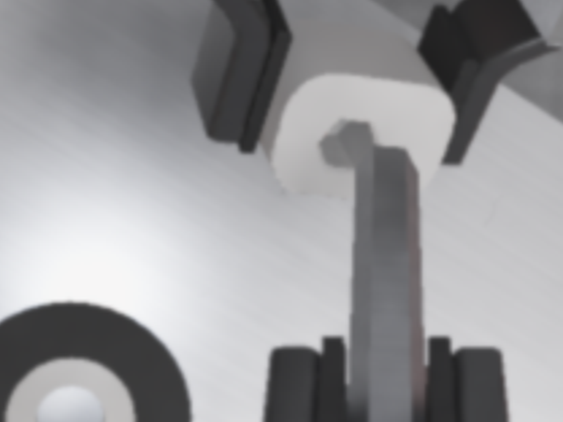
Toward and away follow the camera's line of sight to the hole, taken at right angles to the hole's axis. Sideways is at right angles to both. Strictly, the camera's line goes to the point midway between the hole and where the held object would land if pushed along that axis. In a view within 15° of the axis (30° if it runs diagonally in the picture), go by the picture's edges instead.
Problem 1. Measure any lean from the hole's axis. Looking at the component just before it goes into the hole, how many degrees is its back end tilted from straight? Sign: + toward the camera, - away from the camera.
+9.7°

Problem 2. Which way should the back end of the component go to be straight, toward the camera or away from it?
Away from the camera, by 9.7°.

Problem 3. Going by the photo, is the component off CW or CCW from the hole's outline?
It's off 12.2° CCW.

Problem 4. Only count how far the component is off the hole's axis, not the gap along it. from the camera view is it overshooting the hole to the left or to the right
to the right

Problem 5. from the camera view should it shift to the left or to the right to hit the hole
to the left

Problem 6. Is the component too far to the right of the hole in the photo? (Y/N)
Y

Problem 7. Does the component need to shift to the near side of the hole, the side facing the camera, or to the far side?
far

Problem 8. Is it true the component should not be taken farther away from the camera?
No

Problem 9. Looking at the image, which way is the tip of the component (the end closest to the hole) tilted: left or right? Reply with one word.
right

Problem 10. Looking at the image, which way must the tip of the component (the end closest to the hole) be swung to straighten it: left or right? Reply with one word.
left

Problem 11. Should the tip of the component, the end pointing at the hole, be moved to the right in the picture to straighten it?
No
